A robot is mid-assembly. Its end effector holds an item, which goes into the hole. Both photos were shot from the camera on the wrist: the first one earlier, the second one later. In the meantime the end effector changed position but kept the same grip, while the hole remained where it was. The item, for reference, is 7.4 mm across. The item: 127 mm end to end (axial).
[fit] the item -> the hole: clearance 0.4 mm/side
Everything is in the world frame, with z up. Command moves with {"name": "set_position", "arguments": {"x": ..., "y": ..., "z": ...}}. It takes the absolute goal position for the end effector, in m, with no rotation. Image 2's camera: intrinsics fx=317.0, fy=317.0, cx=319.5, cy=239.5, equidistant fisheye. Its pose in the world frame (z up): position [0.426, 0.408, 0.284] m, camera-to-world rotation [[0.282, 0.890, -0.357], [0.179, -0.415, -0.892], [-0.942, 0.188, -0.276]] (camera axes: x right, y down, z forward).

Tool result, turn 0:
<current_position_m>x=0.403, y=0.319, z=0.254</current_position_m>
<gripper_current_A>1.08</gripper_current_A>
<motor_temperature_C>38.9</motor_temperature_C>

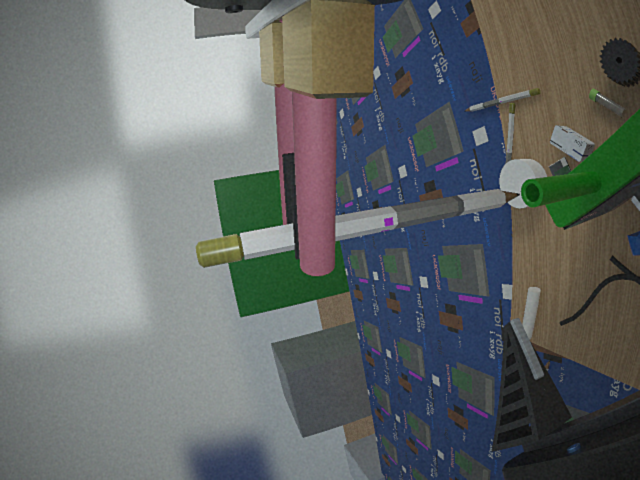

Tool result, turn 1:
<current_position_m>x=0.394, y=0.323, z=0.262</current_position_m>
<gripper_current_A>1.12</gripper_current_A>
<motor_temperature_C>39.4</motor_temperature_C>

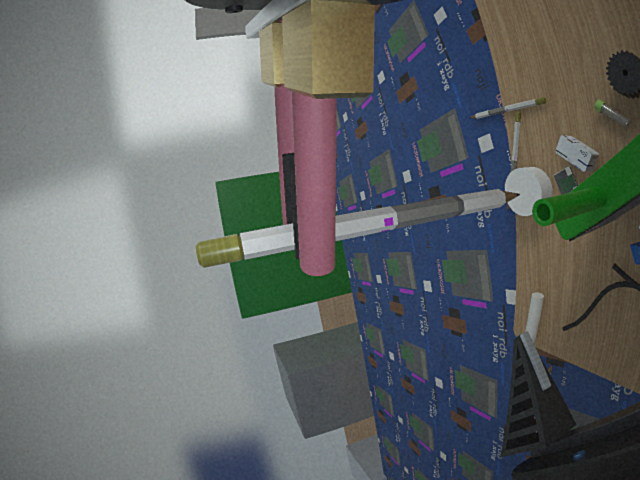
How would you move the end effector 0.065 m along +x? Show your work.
Now at x=0.394, y=0.323, z=0.262
Move by x=0.065, y=0.000, z=0.000
x: 0.394 + 0.065 = 0.459
y: 0.323 + 0.000 = 0.323
z: 0.262 + 0.000 = 0.262
Final answer: {"name": "set_position", "arguments": {"x": 0.459, "y": 0.323, "z": 0.262}}
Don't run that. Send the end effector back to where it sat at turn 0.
{"name": "set_position", "arguments": {"x": 0.403, "y": 0.319, "z": 0.254}}
